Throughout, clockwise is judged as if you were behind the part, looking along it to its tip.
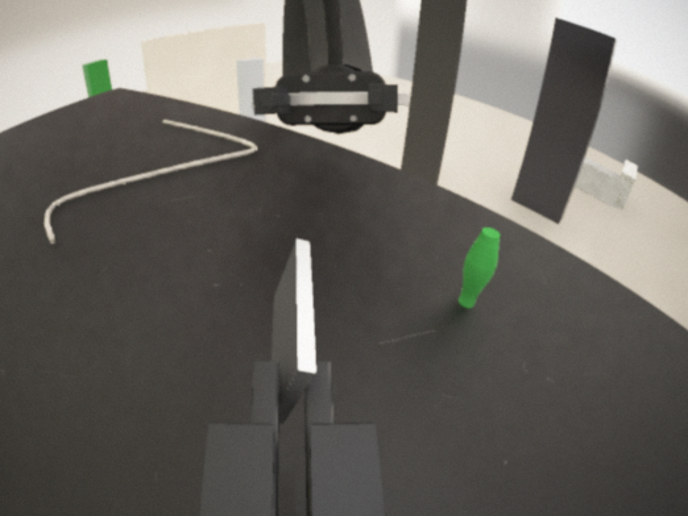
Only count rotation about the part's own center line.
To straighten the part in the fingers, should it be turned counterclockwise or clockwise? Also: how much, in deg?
Counterclockwise, 17°
